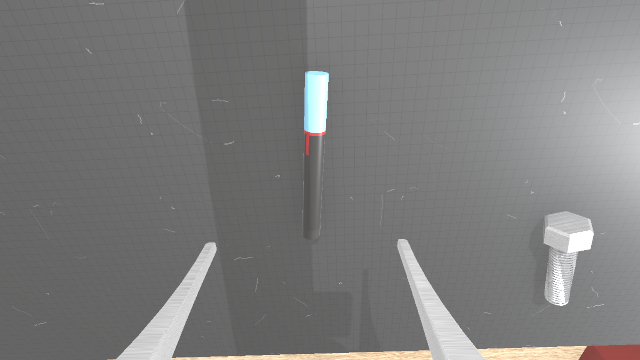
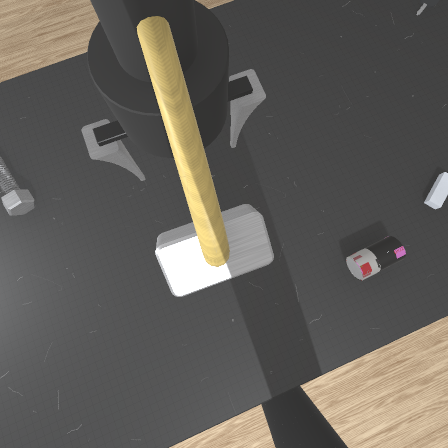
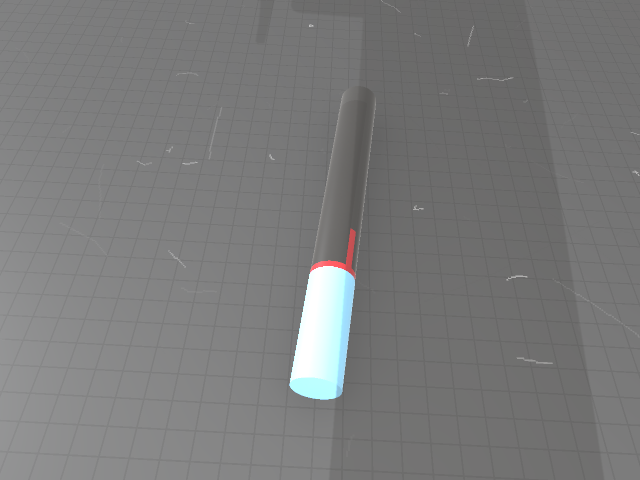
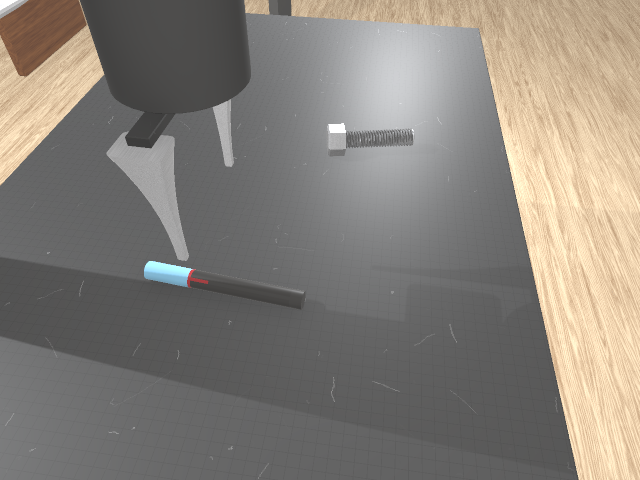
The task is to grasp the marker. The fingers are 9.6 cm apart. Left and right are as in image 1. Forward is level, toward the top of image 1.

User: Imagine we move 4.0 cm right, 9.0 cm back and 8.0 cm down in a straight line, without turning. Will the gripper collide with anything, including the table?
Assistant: No.
